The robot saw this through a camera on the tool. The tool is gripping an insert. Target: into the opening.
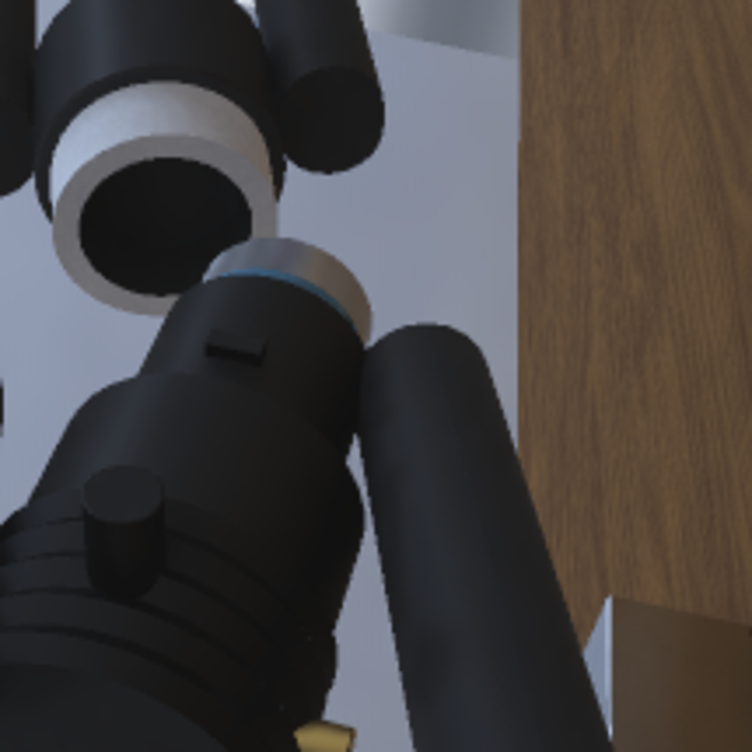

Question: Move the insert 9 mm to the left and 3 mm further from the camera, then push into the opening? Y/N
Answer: No. Swing the insert's tail end 21° to the right and 3° further from the camera, pivoting on its tip. Then make that move, and push it straight in.
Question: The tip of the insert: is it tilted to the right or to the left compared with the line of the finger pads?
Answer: right
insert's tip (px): (288, 305)
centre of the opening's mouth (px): (165, 229)
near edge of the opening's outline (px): (154, 158)
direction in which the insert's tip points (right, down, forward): [0.29, -0.65, 0.71]
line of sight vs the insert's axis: 41°
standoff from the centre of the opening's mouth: 16 mm
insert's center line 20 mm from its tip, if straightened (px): (320, 495)
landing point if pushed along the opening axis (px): (267, 184)
